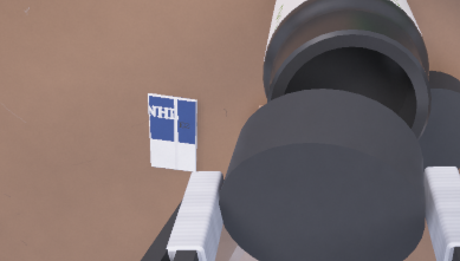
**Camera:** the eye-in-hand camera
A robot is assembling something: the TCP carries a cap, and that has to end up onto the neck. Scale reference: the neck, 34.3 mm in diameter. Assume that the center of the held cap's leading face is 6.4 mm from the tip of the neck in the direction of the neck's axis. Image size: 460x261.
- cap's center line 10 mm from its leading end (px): [322, 200]
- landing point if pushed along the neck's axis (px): [327, 150]
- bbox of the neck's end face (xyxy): [270, 34, 428, 176]
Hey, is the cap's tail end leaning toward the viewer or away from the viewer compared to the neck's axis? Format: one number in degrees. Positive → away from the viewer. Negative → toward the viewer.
9
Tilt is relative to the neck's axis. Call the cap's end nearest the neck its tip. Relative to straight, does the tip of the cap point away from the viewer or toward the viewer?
toward
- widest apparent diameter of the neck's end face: 159 px
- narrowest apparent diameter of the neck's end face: 141 px
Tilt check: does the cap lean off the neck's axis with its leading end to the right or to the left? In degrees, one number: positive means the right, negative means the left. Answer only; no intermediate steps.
7
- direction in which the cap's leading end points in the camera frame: [0.13, -0.73, 0.67]
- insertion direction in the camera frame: [0.02, -0.62, 0.79]
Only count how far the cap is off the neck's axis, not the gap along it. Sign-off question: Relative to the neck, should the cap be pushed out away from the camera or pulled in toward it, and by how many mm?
In toward the camera, 8.9 mm
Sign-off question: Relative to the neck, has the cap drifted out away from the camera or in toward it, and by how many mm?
Out away from the camera, 8.9 mm
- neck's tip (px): [348, 112]
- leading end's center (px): [327, 166]
